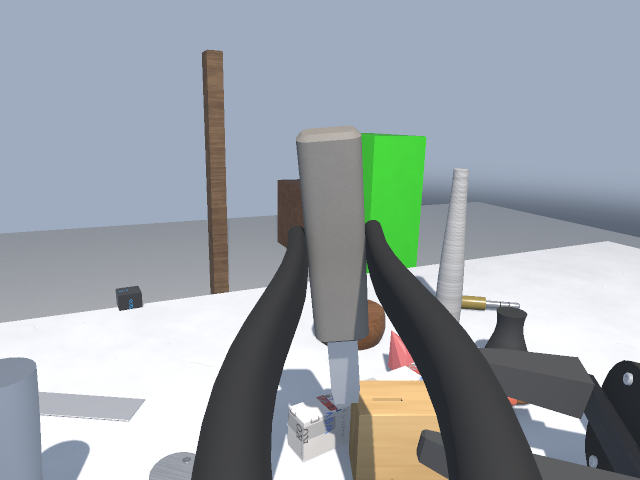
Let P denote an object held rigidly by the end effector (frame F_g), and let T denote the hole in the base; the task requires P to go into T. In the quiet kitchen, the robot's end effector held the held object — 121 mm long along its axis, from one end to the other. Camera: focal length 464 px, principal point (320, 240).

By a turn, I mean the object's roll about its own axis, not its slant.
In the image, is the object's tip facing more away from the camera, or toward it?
Away

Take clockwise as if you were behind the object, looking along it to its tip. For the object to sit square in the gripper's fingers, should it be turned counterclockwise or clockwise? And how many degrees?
0 deg
